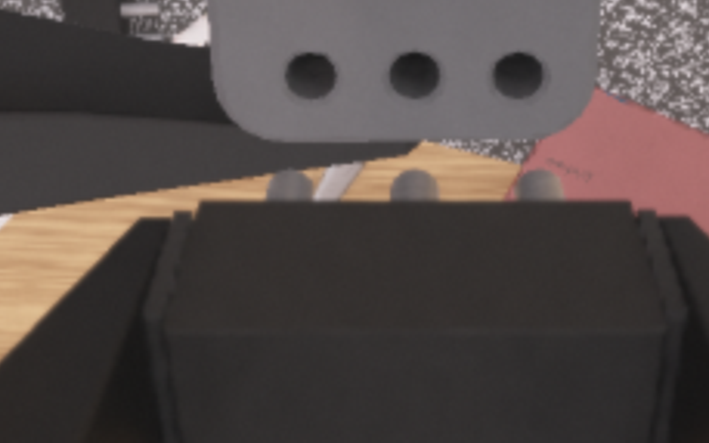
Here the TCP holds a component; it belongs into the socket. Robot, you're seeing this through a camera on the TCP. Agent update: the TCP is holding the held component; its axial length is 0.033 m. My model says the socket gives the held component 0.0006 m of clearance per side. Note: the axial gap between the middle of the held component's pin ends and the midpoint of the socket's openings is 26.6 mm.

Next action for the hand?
It's lined up and straight, so guide it straight in.
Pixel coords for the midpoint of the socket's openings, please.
[414, 78]
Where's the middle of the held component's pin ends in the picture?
[414, 190]
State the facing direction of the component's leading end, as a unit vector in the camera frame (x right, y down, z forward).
[0.00, -0.54, 0.84]
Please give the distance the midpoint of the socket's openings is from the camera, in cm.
14.7 cm
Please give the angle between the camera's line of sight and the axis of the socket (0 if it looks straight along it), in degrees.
24
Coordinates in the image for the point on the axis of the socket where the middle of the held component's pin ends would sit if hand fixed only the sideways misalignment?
[414, 190]
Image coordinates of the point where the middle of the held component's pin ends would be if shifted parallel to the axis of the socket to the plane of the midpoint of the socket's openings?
[414, 78]
